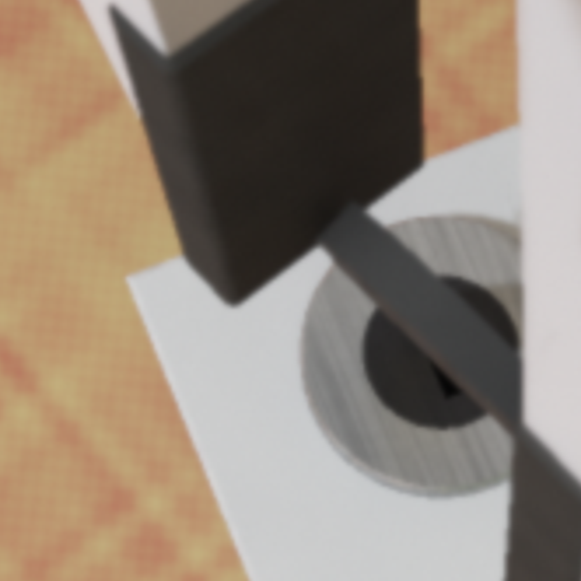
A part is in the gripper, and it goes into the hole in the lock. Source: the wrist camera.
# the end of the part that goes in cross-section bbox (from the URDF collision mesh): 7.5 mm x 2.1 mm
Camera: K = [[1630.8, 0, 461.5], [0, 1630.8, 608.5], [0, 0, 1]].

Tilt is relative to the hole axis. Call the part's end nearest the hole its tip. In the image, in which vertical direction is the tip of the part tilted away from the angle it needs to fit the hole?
Up
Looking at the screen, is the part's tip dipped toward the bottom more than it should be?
No
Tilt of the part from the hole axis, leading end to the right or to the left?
Left
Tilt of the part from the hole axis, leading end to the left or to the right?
Left
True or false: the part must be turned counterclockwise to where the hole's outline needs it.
False
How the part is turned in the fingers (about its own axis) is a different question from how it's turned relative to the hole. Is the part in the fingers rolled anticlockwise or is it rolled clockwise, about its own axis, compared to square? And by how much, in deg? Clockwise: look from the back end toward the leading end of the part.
Anticlockwise, 2.3°
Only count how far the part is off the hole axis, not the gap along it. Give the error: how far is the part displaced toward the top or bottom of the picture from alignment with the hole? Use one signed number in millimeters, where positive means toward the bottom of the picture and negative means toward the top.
-0.8 mm
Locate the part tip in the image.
(427, 337)
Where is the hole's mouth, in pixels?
(441, 351)
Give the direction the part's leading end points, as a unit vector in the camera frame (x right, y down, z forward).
[-0.10, -0.20, 0.98]
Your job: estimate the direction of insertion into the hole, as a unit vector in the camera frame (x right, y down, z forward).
[-0.04, 0.10, 0.99]
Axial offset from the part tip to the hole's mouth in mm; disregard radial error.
Unclear when looking along the axis: about 0 to 6 mm. A side view would help.
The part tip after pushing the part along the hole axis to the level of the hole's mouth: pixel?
(427, 342)
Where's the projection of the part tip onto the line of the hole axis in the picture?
(441, 347)
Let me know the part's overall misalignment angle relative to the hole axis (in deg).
17.2°
